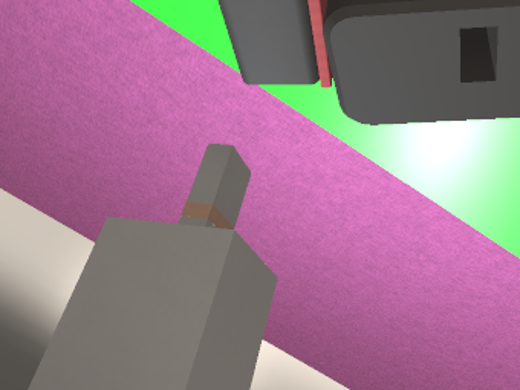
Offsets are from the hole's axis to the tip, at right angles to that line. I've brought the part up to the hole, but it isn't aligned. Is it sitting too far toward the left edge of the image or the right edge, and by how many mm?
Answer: The left edge, 32 mm

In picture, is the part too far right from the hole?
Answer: No

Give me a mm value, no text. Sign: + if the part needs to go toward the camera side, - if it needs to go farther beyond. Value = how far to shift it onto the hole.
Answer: 19

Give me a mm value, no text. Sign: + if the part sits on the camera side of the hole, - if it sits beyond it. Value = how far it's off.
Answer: -19

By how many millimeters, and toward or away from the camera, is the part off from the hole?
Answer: 19 mm away from the camera.

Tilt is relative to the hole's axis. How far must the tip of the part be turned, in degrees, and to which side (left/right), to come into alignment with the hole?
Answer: 6 degrees, left

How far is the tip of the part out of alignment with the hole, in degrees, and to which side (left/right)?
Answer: 6 degrees, right

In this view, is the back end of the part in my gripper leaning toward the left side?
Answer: Yes

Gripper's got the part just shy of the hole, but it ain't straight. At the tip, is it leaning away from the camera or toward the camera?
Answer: Toward

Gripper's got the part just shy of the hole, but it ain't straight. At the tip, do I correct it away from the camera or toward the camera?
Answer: Away

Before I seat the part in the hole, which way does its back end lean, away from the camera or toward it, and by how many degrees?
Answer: Away from the camera, by 11 degrees.
